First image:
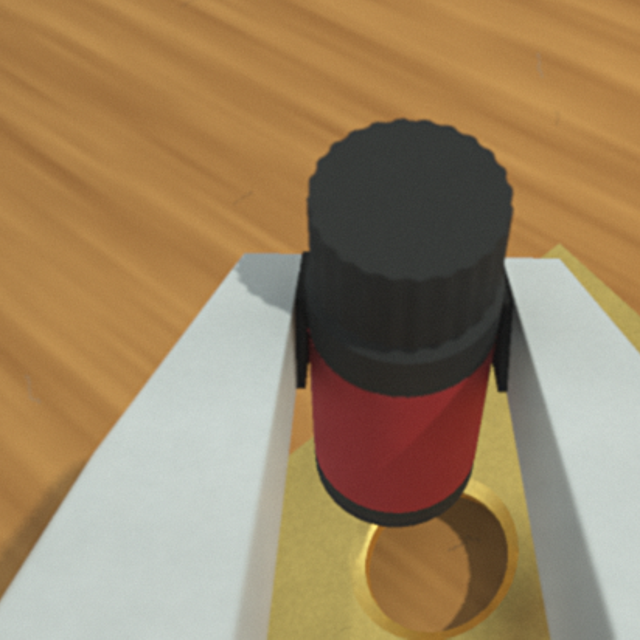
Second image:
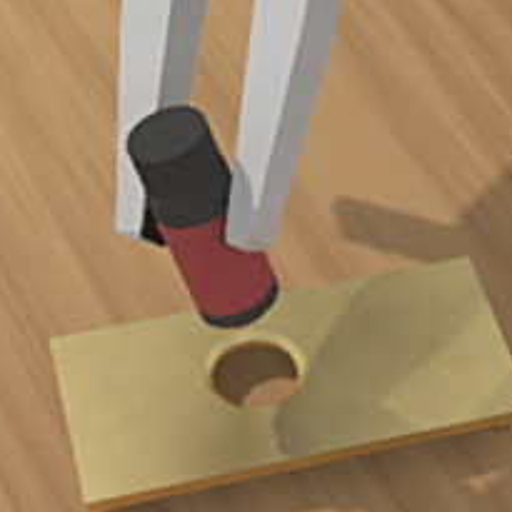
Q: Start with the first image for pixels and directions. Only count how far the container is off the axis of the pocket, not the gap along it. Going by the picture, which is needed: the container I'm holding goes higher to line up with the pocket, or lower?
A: lower

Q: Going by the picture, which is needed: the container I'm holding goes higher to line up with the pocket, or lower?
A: lower

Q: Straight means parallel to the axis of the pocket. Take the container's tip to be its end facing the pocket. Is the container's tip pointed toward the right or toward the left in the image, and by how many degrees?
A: Toward the left, 18°

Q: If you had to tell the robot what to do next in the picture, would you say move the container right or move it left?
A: I'd say move it left.

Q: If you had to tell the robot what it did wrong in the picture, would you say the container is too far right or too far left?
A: I'd say it's too far right.
